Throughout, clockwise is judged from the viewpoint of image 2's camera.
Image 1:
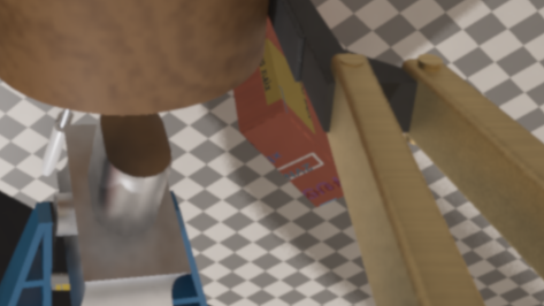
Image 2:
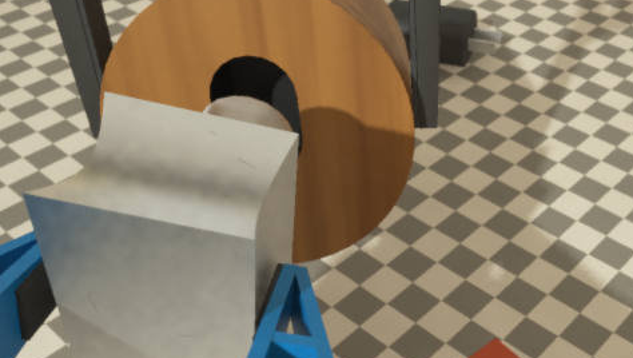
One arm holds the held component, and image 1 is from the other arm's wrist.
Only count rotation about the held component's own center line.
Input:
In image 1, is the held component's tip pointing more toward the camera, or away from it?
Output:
toward
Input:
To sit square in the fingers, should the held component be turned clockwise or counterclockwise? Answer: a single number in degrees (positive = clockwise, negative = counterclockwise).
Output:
0
